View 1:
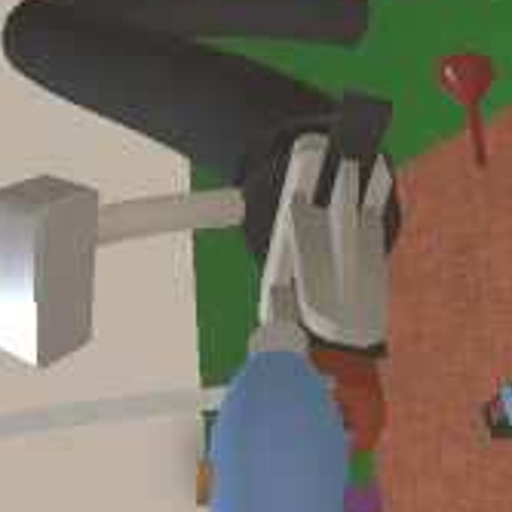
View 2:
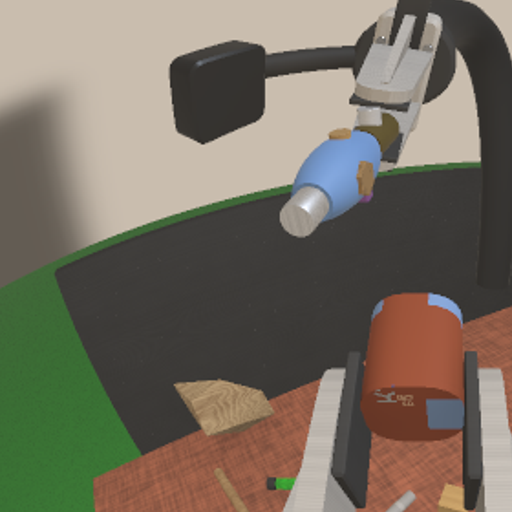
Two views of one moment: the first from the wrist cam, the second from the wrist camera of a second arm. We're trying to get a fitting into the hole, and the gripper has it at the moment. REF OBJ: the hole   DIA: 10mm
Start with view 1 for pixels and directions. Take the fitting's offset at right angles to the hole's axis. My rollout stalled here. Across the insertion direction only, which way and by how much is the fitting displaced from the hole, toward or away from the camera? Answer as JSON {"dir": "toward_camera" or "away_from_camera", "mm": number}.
{"dir": "toward_camera", "mm": 33}

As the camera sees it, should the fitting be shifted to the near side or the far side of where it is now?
the far side

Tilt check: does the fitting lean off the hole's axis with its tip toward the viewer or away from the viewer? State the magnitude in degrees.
11° toward

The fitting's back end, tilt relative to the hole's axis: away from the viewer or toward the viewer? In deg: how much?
11° away

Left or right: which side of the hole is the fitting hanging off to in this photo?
left

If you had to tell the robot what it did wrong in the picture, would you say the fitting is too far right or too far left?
I'd say it's too far left.
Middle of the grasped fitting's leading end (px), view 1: (278, 340)
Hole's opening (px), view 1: (335, 425)
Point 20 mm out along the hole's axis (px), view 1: (340, 487)
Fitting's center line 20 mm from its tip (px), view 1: (278, 430)
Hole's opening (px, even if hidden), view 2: (419, 327)
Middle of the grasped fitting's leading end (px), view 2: (296, 221)
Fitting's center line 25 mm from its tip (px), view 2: (336, 175)
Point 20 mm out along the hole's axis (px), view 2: (422, 269)
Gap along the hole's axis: 19 mm
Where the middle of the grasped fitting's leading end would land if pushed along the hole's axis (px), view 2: (273, 274)
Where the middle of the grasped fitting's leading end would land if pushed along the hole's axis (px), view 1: (280, 291)
